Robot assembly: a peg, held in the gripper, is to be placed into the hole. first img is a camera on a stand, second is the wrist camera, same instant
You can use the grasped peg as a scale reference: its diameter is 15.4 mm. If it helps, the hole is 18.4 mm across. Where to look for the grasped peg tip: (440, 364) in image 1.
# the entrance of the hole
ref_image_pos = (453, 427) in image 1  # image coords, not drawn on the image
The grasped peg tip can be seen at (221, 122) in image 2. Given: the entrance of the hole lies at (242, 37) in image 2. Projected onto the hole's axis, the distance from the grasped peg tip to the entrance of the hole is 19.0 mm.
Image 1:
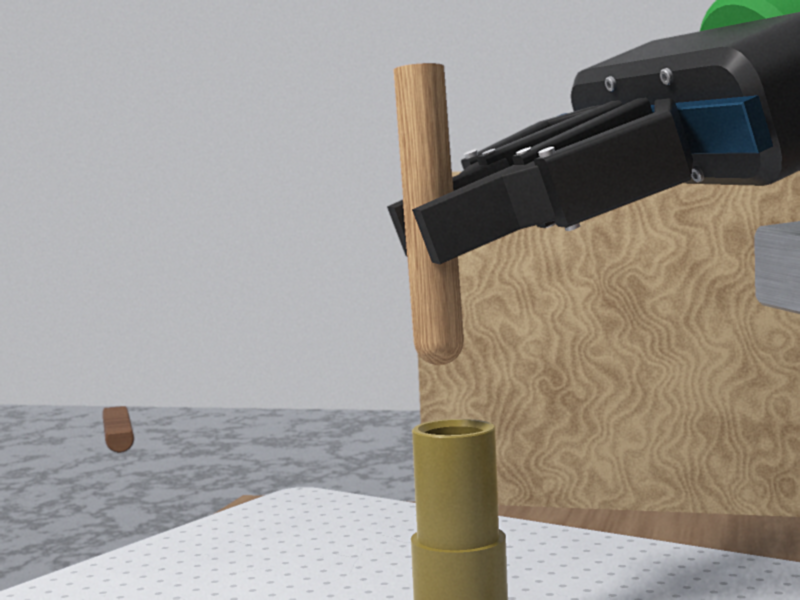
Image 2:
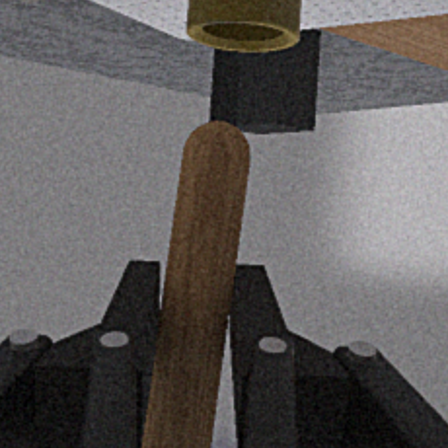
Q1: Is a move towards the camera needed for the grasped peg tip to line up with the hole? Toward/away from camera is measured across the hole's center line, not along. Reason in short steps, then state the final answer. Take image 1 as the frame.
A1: Image 1: tip at (440, 364), hole at (453, 427)
Image 2: tip at (221, 122), hole at (242, 37)
Let g be the gap along the axis, d the offset away from image 1's camera, and s the offset to the right in image 1
s ≈ -3.2 mm
In image 1 it looks 19.0 mm out along the axis: 0.98 g + 0.21 d = 19.0
In image 2 it looks -3.3 mm across the axis (right is positive): -0.92 d + 0.4 s = -3.3
Solving: g = 18.9 mm, d = 2.2 mm
Answer: Yes
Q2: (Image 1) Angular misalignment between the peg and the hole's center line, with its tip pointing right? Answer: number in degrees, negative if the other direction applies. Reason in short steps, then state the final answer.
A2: Tip at (440, 364)
50 mm back along its center line: (428, 200)
If it were straight, that would be at (433, 200)
The difference has a component of 5.1 px left
At about 3.32 px/mm, that's 5.1 / 3.32 = 1.5 mm
Its tail end leans asin(1.5 / 50) = 2° that way, so its tip points right
Answer: 2
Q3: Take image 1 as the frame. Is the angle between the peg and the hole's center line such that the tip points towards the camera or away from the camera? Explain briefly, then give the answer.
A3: If it were straight, the peg would be seen about 81° from end-on
It's seen about 84° from end-on
Its tail end leans 84 - 81 = 3° away from the camera, so its tip points towards the camera
Answer: Towards
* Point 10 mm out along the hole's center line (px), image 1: (452, 394)
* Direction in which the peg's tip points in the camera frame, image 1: [0.07, 1.00, 0.04]
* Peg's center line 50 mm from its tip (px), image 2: (189, 345)
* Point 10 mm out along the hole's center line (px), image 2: (238, 81)
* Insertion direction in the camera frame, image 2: [0.07, -1.00, 0.06]
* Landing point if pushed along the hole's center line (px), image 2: (227, 39)
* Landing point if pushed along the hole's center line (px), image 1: (443, 426)
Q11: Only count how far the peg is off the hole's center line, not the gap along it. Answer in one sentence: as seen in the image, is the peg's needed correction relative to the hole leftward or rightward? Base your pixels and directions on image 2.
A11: Its needed correction is rightward.
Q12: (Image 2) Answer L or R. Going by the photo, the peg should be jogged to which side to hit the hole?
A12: R
